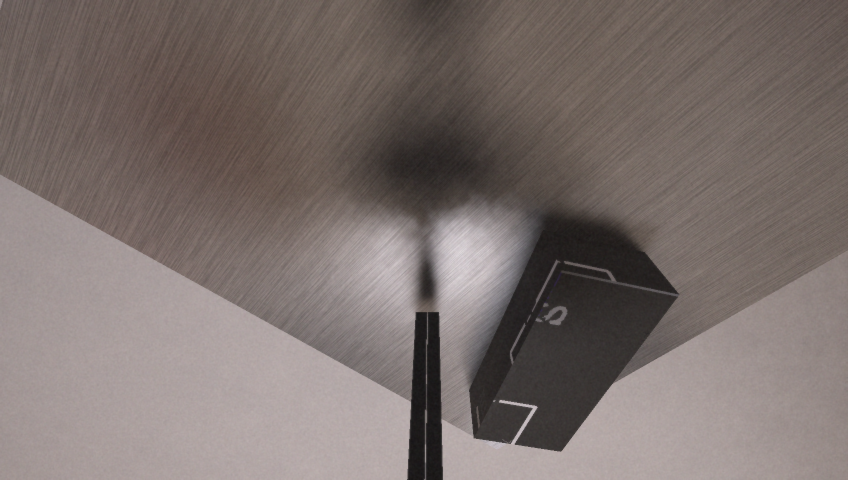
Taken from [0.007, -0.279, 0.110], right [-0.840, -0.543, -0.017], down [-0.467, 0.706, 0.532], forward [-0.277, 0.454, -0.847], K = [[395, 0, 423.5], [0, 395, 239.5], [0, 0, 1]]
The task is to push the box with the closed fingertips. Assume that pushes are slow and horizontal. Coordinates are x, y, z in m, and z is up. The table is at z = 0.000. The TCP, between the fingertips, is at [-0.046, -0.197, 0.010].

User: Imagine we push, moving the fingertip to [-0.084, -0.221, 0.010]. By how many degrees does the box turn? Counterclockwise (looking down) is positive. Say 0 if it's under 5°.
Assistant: -15

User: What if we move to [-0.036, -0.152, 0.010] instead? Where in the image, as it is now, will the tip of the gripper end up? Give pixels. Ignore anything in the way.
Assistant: [343, 384]
